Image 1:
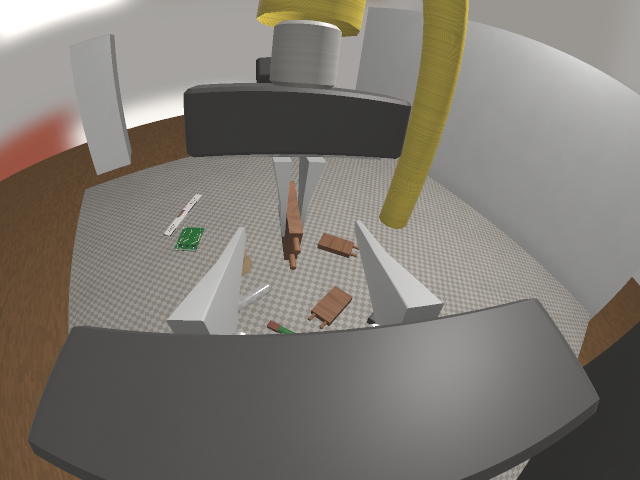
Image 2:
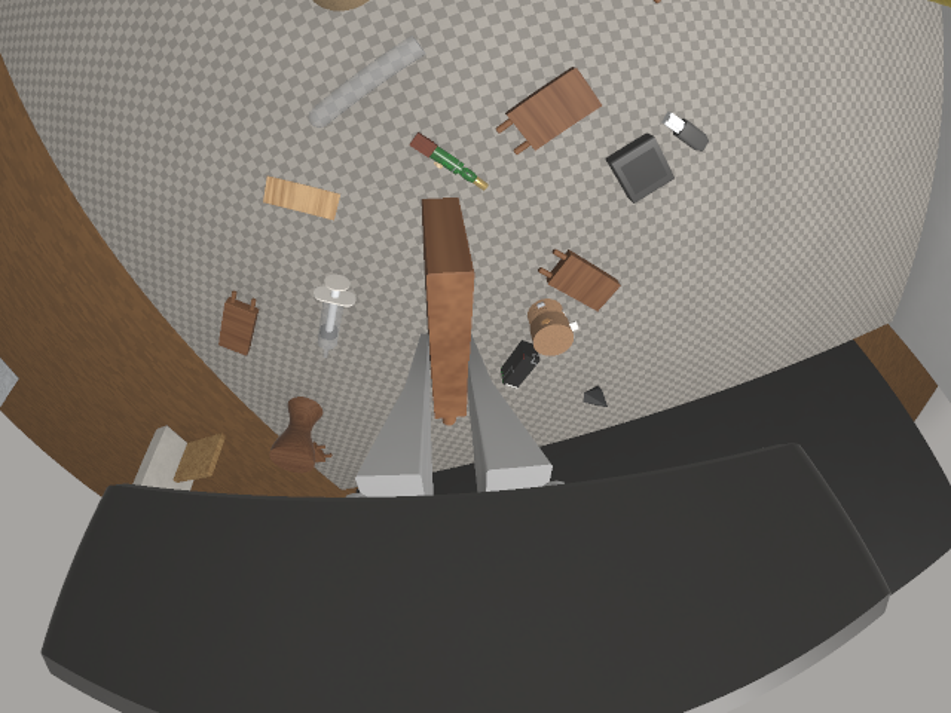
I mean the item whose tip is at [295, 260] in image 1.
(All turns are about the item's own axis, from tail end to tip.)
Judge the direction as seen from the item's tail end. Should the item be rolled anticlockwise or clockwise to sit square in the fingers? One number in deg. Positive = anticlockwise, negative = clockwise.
-3
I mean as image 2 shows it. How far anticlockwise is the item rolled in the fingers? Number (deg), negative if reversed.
3
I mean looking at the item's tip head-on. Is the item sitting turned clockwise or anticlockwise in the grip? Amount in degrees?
clockwise, 3°
